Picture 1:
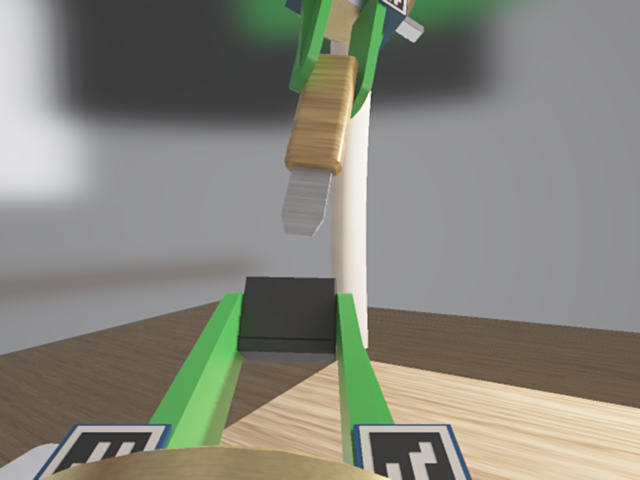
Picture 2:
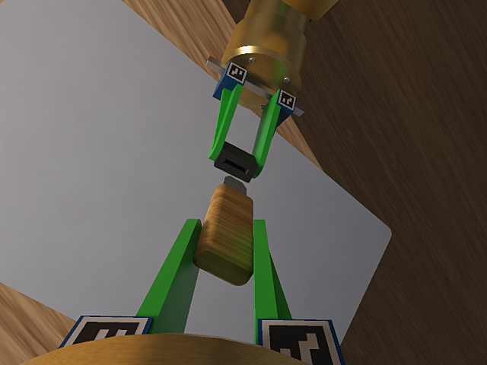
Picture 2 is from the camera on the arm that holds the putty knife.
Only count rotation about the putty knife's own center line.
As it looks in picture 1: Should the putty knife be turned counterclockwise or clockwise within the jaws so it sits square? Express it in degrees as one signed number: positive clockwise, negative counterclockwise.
30
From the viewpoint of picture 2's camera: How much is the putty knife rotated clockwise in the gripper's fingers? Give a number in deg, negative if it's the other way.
30
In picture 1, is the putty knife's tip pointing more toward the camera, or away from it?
toward
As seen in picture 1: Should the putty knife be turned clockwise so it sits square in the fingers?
yes
